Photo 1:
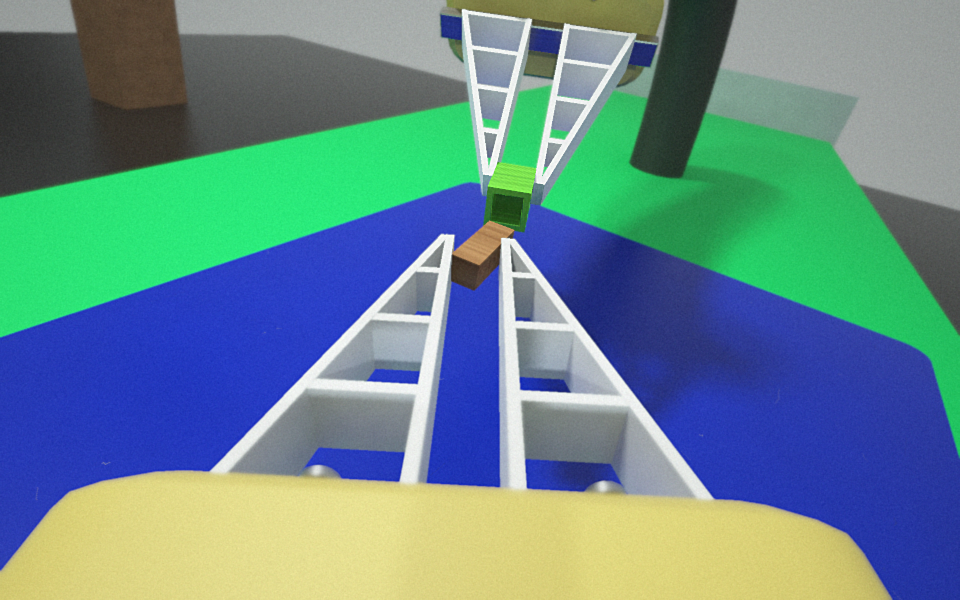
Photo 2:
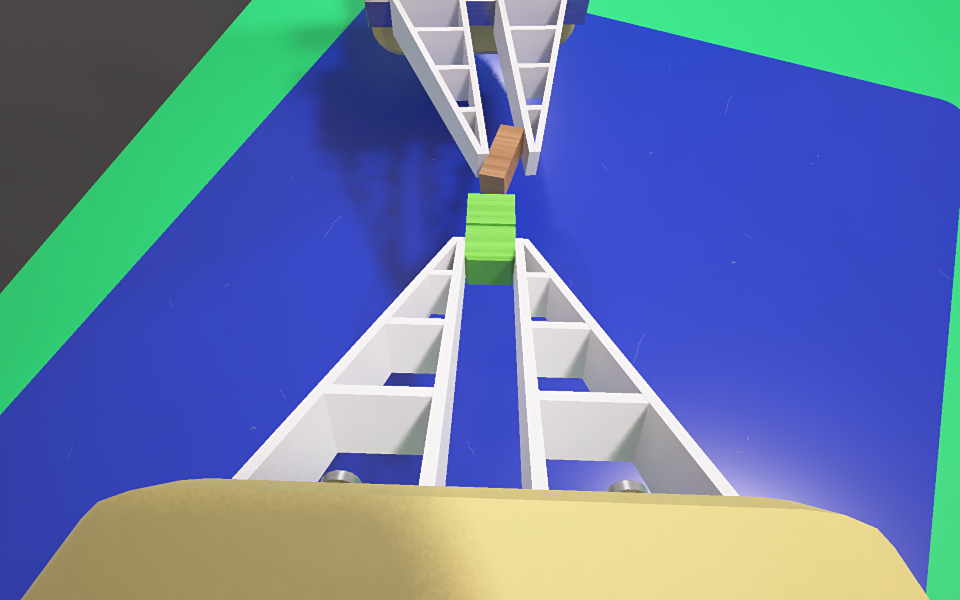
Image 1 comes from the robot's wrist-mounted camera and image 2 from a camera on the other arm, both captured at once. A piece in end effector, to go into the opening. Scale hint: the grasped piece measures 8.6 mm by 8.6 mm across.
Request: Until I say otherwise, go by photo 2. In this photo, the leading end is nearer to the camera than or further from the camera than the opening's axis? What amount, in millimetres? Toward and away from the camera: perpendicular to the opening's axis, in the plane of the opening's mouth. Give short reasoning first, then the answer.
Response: Photo 2: leading end at (492, 185), opening at (491, 209)
Photo 1: leading end at (499, 237), opening at (506, 210)
Let g be the gap along the axis, d the offset away from photo 2's camera, and s the offset to the right in photo 2
s ≈ 0.1 mm
In photo 2 it looks 7.9 mm out along the axis: 0.75 g - 0.67 d = 7.9
In photo 1 it looks 8.6 mm out along the axis: 0.43 g + 0.9 d + 0.12 s = 8.6
Solving: g = 13.4 mm, d = 3.2 mm
Answer: further, 3.2 mm

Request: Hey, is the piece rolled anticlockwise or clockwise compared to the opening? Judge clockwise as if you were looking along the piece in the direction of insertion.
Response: clockwise

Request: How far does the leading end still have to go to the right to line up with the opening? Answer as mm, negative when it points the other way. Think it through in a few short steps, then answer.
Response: Leading end at (492, 185), opening at (491, 209)
Gap along the axis ≈ 13.5 mm
Pushed straight in, it lands at (491, 216)
Its miss has a component of 0.2 px to the right
Scale that way ≈ 3.18 px/mm
Offset = 0.2 / 3.18 = 0.1 mm
Answer: -0.1

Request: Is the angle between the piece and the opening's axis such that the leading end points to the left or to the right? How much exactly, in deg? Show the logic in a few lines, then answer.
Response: Leading end at (492, 185)
20 mm back along its center line: (508, 145)
If it were straight, that would be at (493, 144)
The difference has a component of 15.7 px to the right
At about 2.85 px/mm, that's 15.7 / 2.85 = 5.5 mm
Its back end leans asin(5.5 / 20) = 16° that way, so its leading end points to the left
Answer: left, 16 degrees

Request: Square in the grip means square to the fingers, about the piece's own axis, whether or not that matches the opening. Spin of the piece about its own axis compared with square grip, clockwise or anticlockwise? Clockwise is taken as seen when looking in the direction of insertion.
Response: clockwise

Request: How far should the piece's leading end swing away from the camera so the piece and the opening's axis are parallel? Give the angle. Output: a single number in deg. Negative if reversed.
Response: -1
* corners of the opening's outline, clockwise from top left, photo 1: (493, 193), (523, 198), (519, 225), (490, 220)
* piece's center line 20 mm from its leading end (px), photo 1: (470, 265)
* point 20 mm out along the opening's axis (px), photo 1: (498, 238)
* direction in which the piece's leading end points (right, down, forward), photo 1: [0.43, -0.48, 0.77]
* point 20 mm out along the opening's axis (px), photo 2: (492, 164)
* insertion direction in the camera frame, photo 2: [-0.03, 0.85, -0.53]
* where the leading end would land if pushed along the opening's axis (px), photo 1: (505, 218)
